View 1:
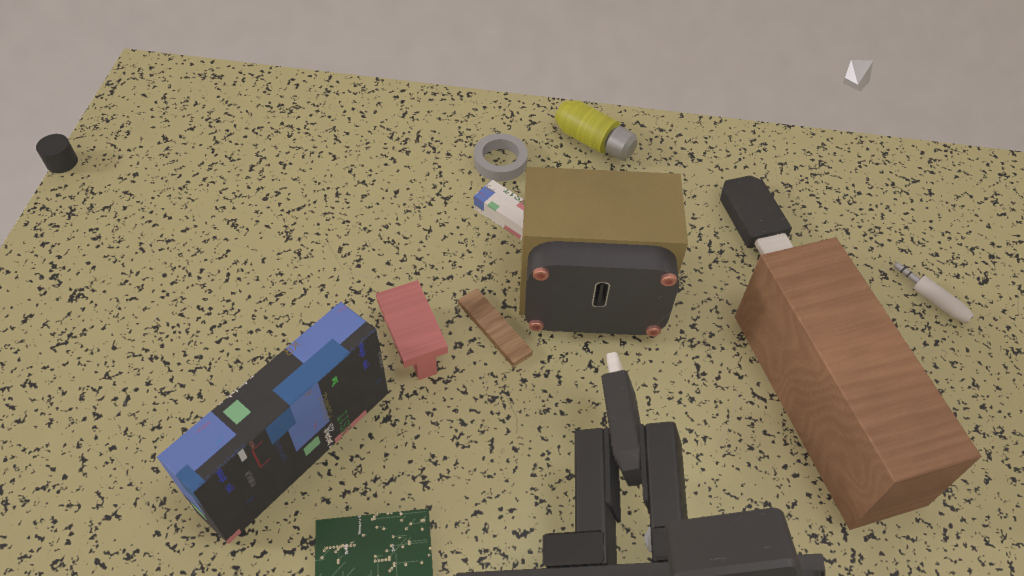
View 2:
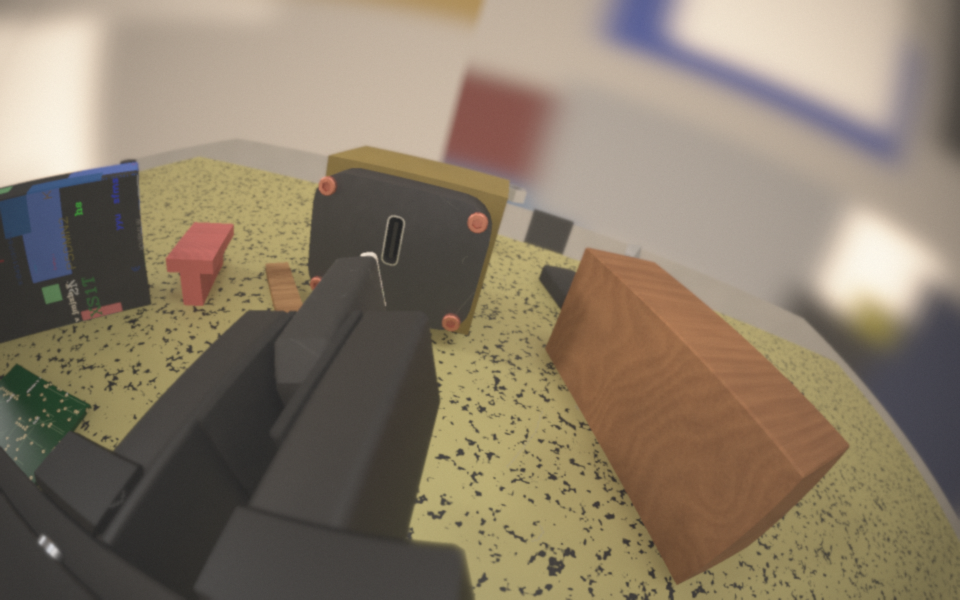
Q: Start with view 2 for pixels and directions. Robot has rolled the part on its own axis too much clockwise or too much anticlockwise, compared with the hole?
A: anticlockwise

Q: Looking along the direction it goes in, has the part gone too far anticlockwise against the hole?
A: Yes

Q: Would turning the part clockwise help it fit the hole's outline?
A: Yes.

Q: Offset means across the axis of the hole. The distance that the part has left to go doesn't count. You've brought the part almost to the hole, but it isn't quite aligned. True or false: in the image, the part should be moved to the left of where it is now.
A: True

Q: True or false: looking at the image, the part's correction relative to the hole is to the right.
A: False

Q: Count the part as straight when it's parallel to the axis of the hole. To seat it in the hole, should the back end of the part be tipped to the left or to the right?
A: left

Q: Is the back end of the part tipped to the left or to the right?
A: right

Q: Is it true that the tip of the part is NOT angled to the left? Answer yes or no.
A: no
